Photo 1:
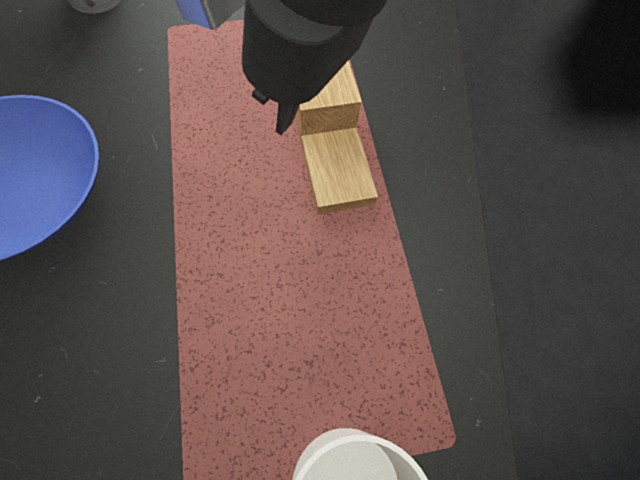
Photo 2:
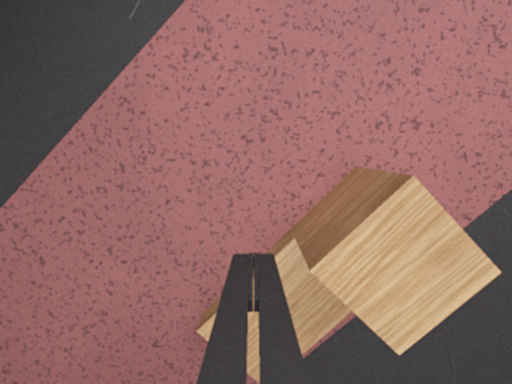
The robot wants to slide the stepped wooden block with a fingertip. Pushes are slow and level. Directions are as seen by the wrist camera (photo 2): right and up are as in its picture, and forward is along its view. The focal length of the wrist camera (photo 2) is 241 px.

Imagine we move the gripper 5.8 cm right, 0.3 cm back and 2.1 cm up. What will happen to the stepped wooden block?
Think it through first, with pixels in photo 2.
The push goes from [253, 258] to [391, 211].
In photo 2, it goes mostly right.
The center of mass is at [340, 268]. Projected to the push's height, it's at [361, 298].
The push's line passes above the center of mass.
Pushing right, above the center of mass, turns it clockwise.
Answer: It slides, and turns clockwise by about 10° (seen from above).

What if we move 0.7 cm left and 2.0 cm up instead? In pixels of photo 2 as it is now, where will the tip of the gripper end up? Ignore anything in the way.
[236, 212]

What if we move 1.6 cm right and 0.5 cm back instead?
[292, 261]

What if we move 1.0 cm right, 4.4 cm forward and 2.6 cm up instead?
[270, 197]

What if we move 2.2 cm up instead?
[253, 207]

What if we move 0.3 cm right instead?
[260, 258]

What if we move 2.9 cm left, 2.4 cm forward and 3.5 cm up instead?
[199, 179]
